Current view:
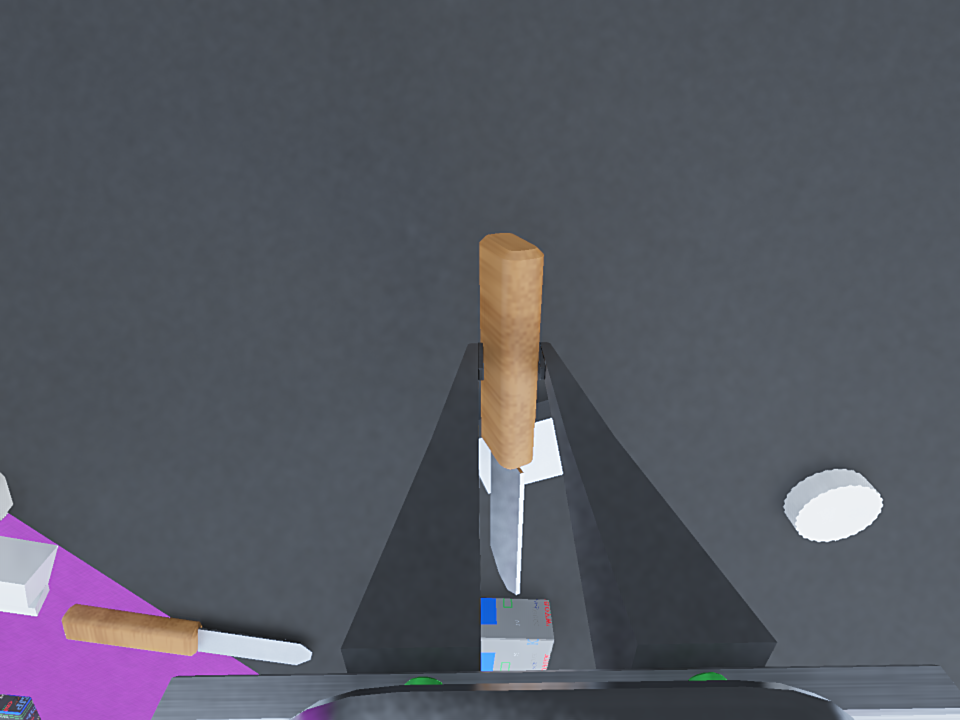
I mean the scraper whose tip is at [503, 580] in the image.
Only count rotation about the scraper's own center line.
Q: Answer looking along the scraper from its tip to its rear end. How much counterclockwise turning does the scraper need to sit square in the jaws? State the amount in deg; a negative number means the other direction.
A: +21
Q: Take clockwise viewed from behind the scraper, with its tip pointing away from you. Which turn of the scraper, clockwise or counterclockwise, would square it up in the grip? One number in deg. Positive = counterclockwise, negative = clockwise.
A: -21
